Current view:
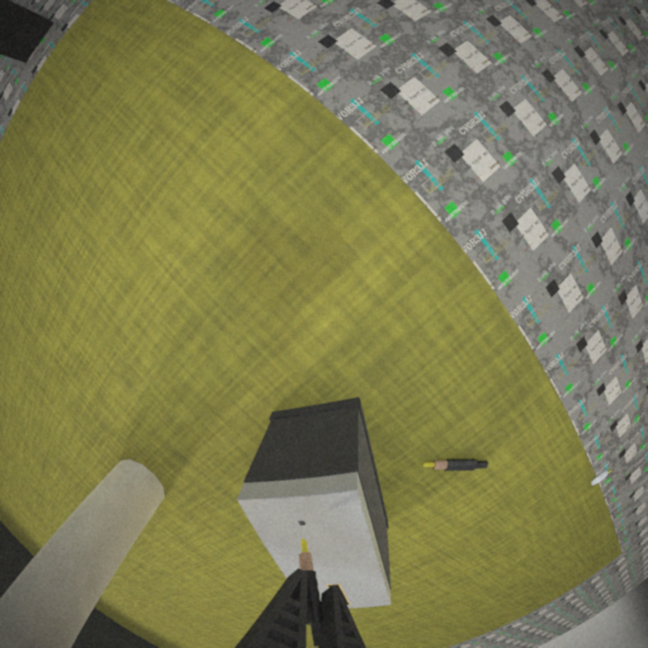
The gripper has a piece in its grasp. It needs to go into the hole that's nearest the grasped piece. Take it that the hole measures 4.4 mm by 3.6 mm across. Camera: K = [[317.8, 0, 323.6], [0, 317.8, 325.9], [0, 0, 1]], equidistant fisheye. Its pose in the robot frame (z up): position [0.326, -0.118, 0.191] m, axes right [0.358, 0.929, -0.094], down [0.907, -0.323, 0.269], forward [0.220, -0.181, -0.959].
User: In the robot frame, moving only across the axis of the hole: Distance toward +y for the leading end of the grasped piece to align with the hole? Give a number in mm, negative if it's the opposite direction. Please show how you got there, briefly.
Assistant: Move to the right ≈ -2.1 mm, along [0.50, 0.87, 0.00]
Move further from the camera ≈ -0.3 mm, along [0.87, -0.50, 0.00]
y: -2.1 × 0.87 + -0.3 × -0.5 = -1.7 mm
=> -1.7

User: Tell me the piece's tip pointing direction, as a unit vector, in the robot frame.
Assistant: [-0.29, -0.15, -0.95]

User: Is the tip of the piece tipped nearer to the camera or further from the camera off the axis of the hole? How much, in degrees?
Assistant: Nearer, 10 deg

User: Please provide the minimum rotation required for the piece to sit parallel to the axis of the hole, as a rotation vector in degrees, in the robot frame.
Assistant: [9, -17, 0]

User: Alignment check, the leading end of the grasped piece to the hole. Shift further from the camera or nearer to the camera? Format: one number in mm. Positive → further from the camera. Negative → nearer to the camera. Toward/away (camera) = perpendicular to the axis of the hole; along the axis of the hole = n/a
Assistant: -0.3

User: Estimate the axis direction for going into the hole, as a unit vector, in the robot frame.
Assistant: [0.00, 0.00, -1.00]

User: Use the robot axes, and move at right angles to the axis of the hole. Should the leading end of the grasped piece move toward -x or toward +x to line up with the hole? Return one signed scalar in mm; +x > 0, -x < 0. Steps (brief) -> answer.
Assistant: Move to the right ≈ -2.1 mm, along [0.50, 0.87, 0.00]
Move further from the camera ≈ -0.3 mm, along [0.87, -0.50, 0.00]
x: -2.1 × 0.5 + -0.3 × 0.87 = -1.3 mm
=> -1.3

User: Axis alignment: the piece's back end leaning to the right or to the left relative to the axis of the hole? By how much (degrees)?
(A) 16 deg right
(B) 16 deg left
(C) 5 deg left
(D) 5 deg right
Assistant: A

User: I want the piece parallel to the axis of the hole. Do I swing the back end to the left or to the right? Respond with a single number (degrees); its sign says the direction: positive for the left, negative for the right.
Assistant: 16
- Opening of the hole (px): (301, 523)
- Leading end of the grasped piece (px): (302, 538)
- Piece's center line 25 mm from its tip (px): (309, 585)
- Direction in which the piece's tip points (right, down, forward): [-0.15, -0.47, 0.87]
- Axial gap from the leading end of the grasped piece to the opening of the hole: 9.8 mm
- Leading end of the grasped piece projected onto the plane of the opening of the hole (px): (305, 524)
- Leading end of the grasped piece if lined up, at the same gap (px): (298, 537)
